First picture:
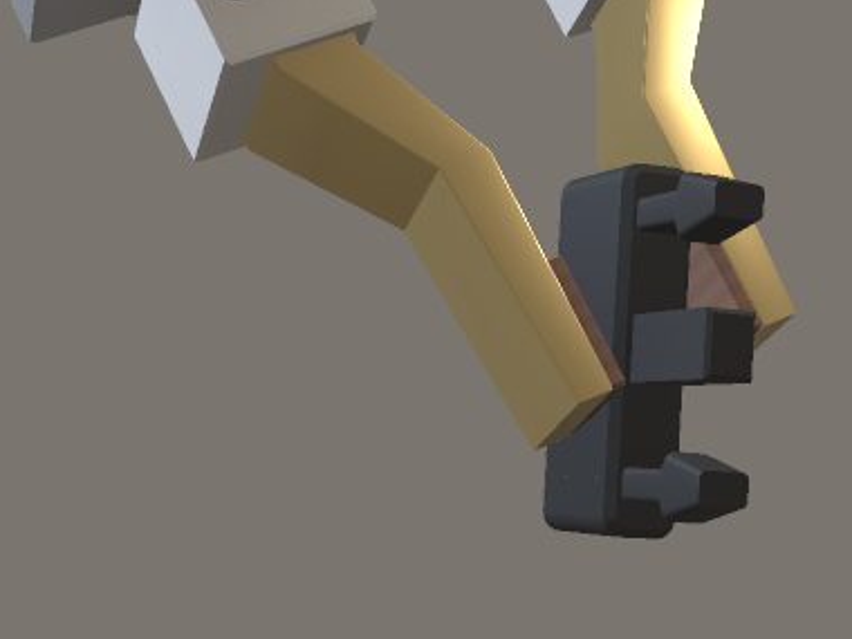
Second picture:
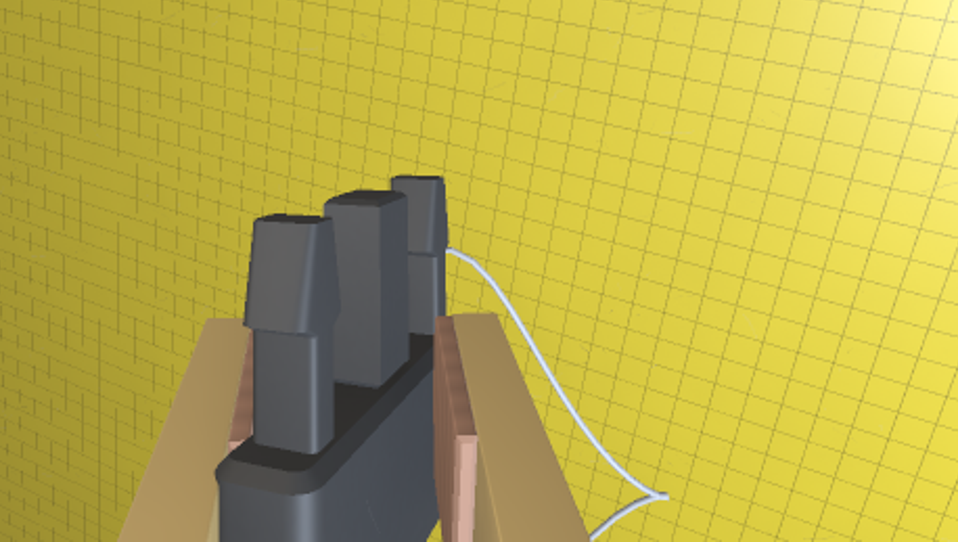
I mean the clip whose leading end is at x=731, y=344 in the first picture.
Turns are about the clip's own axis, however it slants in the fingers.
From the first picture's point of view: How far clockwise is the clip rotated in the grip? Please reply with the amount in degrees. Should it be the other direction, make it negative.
24
